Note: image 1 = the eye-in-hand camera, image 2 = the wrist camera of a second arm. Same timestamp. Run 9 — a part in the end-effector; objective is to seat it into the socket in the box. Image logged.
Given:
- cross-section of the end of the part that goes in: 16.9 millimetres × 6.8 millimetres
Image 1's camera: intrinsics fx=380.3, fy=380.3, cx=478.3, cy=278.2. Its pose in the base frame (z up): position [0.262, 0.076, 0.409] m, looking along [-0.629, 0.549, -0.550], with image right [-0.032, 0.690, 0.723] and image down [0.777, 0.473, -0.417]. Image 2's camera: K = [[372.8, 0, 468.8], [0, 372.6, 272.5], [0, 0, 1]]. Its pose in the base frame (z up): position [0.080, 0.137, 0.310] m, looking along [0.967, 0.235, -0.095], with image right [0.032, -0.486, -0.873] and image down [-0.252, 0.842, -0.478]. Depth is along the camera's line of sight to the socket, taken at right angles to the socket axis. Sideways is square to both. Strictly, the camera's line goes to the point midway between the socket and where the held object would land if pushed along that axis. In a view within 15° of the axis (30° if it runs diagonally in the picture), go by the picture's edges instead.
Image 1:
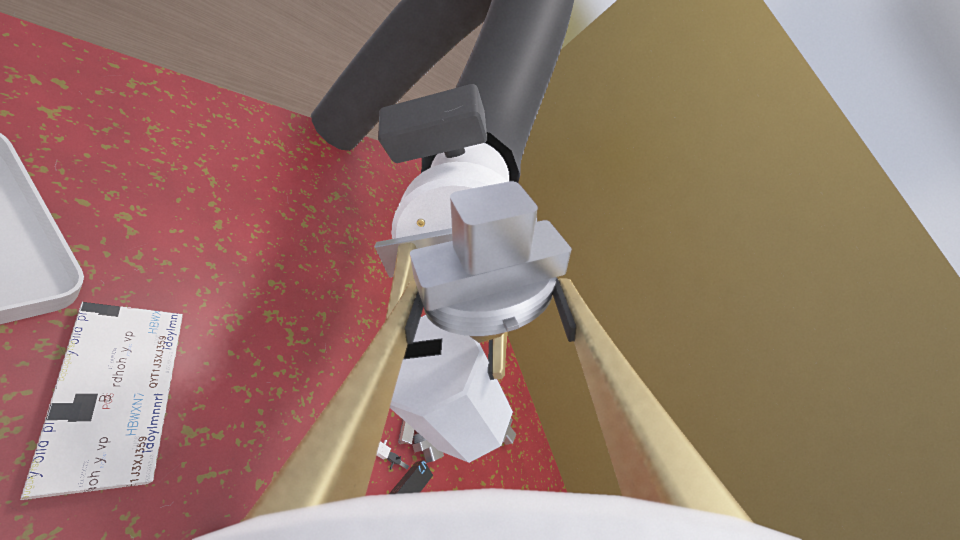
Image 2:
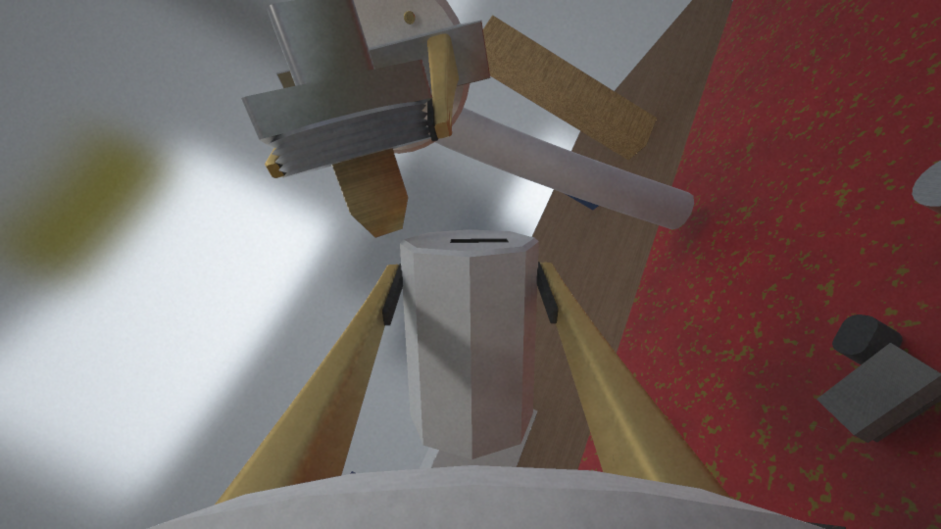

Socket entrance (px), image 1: (420, 349)
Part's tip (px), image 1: (488, 336)
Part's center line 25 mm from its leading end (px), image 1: (489, 289)
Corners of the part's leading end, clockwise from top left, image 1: (475, 336), (496, 329), (500, 336), (478, 343)
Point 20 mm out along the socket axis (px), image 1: (400, 321)
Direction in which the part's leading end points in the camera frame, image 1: [-0.01, 0.71, 0.71]
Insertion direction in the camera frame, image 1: [0.24, 0.62, 0.75]
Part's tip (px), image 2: (388, 232)
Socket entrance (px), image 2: (479, 240)
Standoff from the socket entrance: 2.8 mm
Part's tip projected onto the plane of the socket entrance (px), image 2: (388, 241)
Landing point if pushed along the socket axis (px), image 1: (489, 340)

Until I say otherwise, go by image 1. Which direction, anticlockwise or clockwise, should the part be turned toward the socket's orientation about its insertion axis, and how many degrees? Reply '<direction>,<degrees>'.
clockwise,21

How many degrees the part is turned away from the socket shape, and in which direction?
21° counterclockwise

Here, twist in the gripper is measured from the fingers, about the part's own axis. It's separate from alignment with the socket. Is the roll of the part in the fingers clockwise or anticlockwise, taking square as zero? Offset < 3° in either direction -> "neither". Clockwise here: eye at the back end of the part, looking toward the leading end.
Anticlockwise

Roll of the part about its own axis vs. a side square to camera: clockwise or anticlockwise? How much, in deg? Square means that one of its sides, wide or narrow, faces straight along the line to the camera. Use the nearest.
23° anticlockwise

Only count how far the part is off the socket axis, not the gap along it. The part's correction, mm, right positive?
-24.0 mm

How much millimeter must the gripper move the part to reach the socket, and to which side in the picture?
24.0 mm to the left

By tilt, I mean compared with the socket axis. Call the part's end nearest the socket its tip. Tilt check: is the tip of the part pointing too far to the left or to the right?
left

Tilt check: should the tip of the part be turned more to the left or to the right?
right
